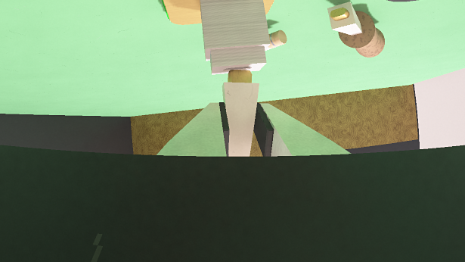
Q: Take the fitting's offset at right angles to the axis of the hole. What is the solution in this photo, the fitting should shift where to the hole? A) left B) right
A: A
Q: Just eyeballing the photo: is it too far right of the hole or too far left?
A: It's too far right.
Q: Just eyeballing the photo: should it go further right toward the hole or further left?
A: It should go further left.
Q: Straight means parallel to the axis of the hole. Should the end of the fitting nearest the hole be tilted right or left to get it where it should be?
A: left
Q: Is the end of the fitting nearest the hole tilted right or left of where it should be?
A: right
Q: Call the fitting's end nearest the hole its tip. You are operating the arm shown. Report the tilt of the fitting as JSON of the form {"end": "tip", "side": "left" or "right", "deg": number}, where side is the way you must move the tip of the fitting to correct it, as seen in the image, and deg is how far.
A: {"end": "tip", "side": "left", "deg": 7}
